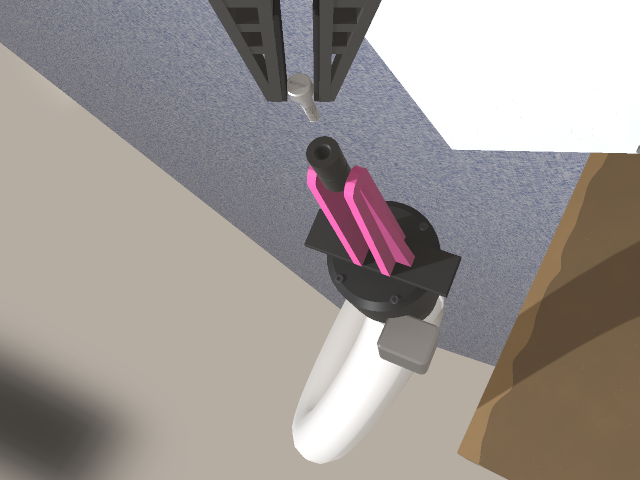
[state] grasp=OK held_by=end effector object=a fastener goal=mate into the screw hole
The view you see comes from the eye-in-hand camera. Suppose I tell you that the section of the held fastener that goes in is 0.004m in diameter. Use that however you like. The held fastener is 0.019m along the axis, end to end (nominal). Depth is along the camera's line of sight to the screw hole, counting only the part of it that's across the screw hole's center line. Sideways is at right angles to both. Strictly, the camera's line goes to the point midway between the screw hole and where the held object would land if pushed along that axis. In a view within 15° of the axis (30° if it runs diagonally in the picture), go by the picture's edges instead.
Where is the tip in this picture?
[313, 116]
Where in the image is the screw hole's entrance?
[322, 152]
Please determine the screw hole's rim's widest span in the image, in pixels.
15
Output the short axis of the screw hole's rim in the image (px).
13
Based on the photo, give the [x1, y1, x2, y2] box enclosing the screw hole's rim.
[315, 145, 329, 158]
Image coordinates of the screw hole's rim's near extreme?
[325, 157]
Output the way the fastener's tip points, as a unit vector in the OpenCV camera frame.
[0.23, 0.30, 0.93]
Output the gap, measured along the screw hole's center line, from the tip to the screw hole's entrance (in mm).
26
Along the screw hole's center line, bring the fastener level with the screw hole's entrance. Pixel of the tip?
[332, 150]
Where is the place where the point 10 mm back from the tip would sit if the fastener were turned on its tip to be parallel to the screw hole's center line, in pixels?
[305, 101]
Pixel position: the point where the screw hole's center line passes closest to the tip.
[303, 118]
